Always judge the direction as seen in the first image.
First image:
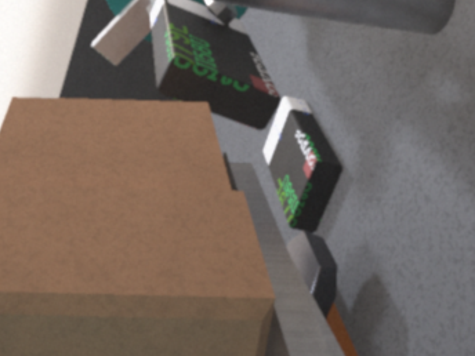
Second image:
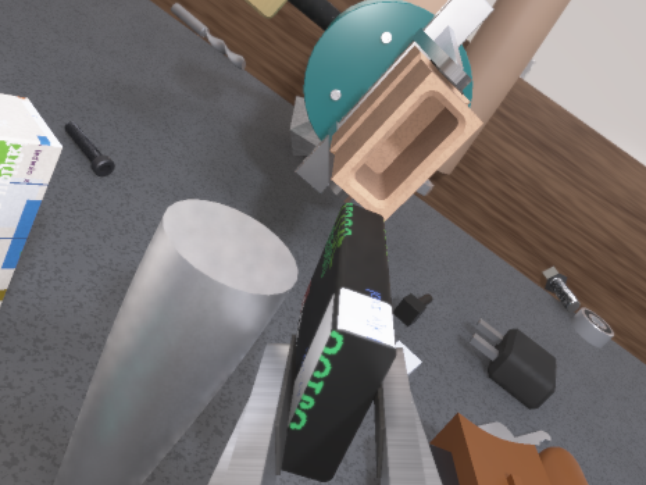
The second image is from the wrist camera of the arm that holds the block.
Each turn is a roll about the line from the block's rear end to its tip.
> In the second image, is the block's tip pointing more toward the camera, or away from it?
away
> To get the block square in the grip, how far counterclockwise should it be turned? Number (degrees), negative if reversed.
-20
